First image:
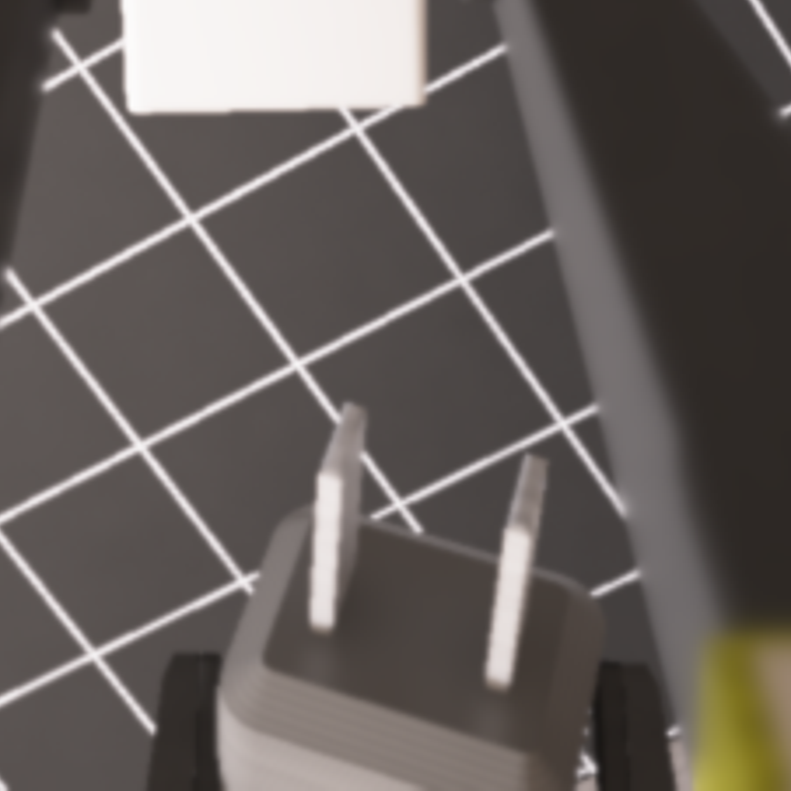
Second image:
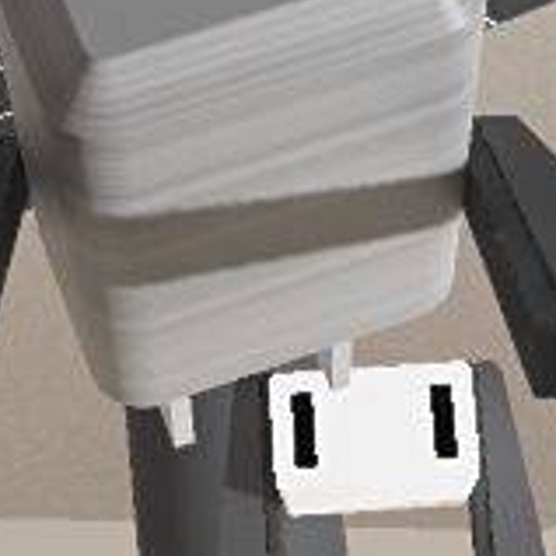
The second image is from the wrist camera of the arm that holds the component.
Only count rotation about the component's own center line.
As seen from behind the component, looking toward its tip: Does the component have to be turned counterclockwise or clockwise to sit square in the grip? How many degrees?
Clockwise, 18°

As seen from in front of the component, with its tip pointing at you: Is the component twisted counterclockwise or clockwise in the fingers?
Clockwise

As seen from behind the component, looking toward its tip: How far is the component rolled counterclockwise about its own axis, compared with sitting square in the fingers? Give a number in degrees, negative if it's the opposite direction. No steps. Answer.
18
